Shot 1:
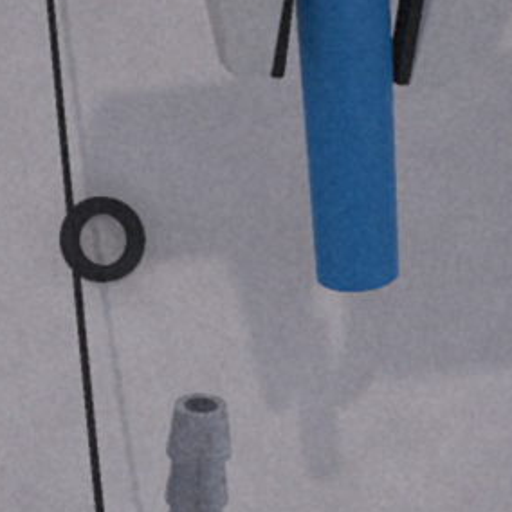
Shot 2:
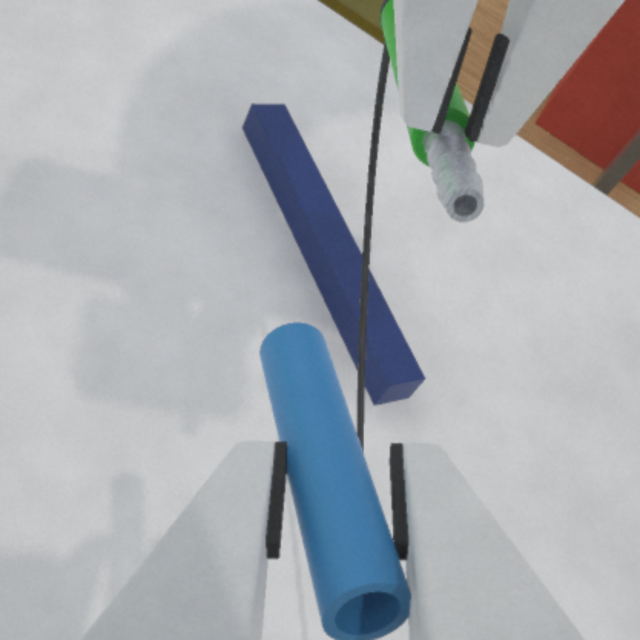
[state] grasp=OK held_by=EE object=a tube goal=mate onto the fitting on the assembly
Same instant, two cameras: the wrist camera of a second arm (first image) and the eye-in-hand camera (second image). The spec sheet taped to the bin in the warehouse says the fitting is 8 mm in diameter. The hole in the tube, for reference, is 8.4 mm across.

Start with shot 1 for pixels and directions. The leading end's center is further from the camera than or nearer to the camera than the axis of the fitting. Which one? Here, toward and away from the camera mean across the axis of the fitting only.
further

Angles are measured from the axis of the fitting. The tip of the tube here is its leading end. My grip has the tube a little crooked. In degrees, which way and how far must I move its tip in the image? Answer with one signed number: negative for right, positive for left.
10°

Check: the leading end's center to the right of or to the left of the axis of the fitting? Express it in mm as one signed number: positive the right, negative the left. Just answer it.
18.5

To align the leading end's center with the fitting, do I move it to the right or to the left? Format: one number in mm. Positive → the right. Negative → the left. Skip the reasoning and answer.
-18.5

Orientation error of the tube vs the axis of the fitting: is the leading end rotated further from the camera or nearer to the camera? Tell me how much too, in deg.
further, 3°

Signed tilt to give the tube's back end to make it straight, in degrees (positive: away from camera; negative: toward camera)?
+3°
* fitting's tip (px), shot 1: [200, 404]
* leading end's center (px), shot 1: [357, 276]
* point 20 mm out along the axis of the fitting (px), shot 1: [209, 240]
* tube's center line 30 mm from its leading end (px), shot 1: [345, 57]
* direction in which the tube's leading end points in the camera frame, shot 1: [0.13, 0.86, 0.50]
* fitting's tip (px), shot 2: [465, 205]
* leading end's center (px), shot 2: [292, 349]
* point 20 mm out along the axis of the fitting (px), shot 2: [486, 270]
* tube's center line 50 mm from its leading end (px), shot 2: [359, 582]
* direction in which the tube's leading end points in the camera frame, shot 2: [-0.22, -0.58, 0.78]
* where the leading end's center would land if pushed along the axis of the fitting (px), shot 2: [293, 328]
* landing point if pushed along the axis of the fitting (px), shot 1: [352, 315]

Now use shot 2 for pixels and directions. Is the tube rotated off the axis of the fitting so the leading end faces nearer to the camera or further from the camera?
nearer

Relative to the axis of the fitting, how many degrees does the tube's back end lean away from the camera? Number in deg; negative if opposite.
2

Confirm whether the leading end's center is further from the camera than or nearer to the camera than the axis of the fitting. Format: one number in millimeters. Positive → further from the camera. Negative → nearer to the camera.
20.1

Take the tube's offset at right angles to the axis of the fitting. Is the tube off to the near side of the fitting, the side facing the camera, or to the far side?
far
